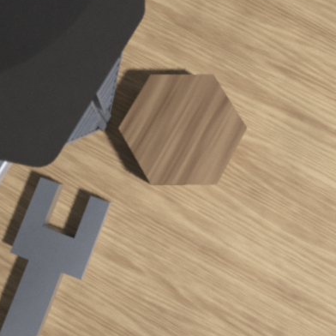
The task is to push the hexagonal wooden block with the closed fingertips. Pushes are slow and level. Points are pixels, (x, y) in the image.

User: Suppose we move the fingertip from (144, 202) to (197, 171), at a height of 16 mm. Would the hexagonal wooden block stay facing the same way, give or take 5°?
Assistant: No
